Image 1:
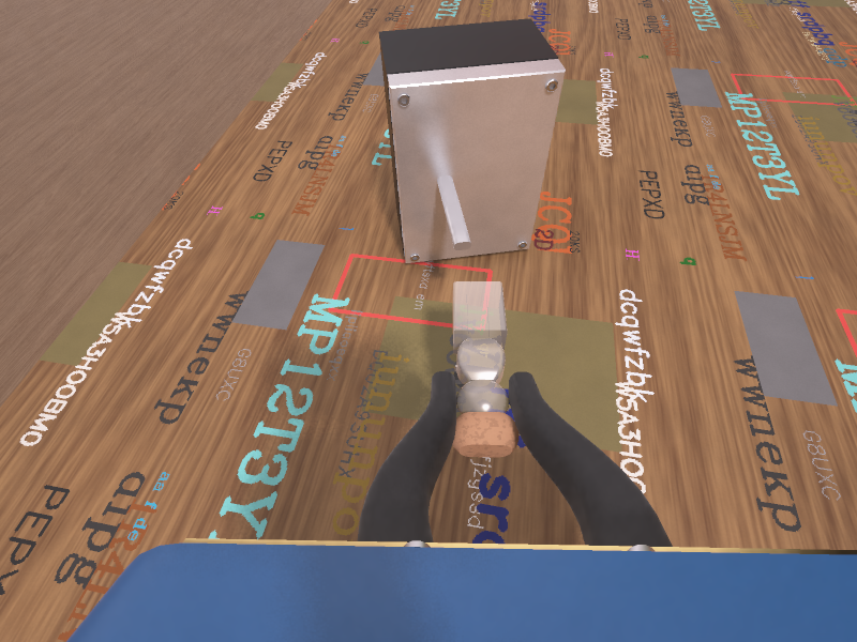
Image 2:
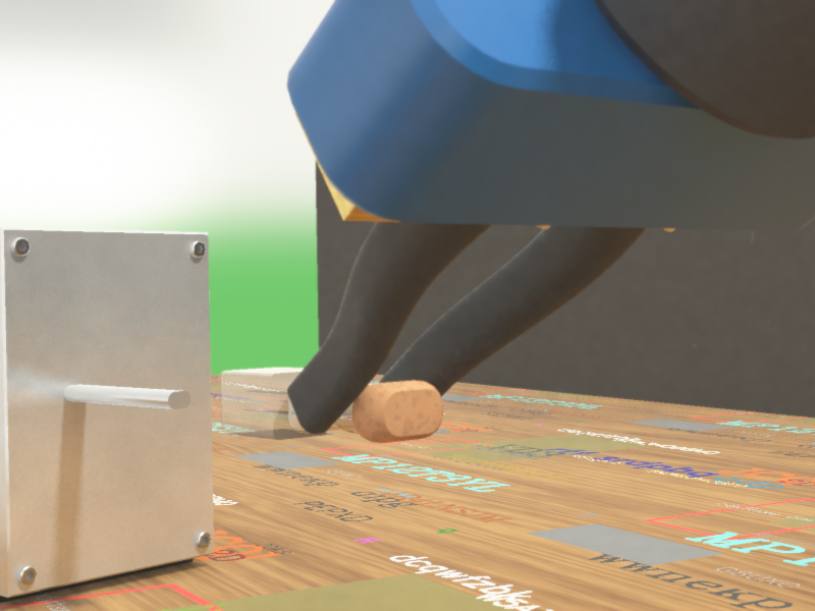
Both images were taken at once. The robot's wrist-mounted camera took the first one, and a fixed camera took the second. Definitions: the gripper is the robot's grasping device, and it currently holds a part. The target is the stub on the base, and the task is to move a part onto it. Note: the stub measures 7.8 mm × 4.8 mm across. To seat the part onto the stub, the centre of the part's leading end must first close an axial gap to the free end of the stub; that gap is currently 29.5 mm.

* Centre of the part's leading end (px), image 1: (476,294)
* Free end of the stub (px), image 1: (462,246)
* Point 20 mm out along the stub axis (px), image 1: (471,279)
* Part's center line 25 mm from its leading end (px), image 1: (479,346)
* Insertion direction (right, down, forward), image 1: [-0.14, -0.78, 0.60]
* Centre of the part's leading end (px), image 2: (252,400)
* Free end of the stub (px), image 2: (179,400)
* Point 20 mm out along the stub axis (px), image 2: (228,403)
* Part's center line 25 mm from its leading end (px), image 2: (308,404)
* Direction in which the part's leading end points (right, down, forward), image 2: [-0.63, 0.02, 0.78]
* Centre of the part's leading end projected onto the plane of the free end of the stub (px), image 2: (179,395)
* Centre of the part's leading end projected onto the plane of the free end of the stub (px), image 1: (462,244)
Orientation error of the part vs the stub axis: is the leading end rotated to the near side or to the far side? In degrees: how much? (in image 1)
Far side, 2.9°
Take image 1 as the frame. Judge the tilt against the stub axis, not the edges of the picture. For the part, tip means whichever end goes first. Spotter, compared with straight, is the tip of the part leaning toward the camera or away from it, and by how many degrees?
Away from the camera, 2.9°
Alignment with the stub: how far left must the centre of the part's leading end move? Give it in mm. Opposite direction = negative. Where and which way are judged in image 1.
0.3
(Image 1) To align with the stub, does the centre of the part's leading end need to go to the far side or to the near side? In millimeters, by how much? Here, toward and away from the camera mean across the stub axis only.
Far side, 1.2 mm
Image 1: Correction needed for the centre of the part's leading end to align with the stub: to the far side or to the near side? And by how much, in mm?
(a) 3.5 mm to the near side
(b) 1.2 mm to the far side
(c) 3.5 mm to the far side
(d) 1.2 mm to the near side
b
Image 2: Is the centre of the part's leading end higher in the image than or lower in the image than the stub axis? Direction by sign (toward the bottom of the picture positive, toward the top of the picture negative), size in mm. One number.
-1.2
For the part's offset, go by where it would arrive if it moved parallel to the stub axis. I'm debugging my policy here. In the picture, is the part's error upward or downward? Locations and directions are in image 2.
Upward
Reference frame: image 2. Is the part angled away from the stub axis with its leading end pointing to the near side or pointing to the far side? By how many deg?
Far side, 9.3°
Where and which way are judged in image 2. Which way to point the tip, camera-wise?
Toward the camera.
